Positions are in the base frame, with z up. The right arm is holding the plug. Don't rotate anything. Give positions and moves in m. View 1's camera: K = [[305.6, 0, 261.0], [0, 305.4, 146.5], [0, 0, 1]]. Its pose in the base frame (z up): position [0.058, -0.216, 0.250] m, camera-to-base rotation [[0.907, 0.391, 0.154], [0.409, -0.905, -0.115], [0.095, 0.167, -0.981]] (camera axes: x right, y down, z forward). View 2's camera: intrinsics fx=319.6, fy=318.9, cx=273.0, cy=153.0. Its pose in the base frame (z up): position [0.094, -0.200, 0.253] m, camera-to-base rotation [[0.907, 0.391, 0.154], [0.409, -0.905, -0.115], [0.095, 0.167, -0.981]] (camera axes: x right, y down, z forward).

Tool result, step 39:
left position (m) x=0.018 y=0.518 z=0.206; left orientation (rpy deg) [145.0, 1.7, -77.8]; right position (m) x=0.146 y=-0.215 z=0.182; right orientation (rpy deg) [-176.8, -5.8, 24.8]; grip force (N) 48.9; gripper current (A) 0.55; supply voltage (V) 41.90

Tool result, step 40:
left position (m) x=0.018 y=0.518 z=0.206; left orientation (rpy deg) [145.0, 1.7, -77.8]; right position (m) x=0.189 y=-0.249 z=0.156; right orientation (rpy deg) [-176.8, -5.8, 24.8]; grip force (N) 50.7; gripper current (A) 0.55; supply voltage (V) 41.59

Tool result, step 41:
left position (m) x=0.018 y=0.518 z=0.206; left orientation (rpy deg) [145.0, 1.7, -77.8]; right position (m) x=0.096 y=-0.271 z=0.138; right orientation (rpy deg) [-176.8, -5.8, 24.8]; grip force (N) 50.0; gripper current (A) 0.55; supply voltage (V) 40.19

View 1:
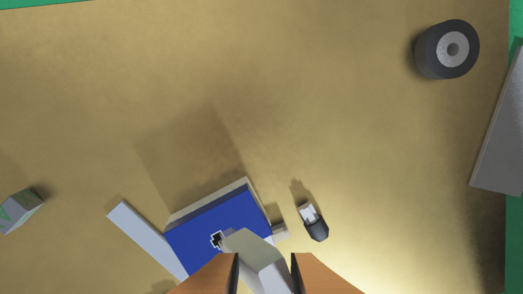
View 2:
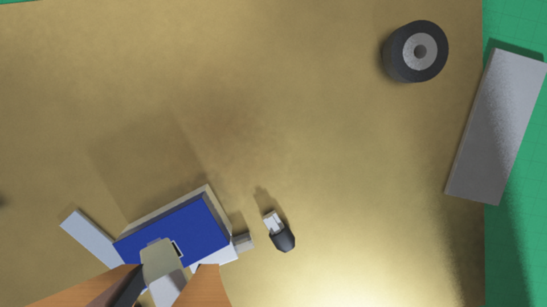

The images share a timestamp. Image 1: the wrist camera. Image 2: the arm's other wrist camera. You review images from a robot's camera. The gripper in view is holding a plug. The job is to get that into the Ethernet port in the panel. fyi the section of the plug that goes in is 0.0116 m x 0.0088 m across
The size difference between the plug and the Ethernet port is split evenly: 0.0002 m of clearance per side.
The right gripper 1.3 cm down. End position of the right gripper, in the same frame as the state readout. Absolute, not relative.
x=0.096 y=-0.271 z=0.125
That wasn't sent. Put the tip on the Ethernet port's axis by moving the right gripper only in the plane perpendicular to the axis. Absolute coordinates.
x=0.102 y=-0.303 z=0.138
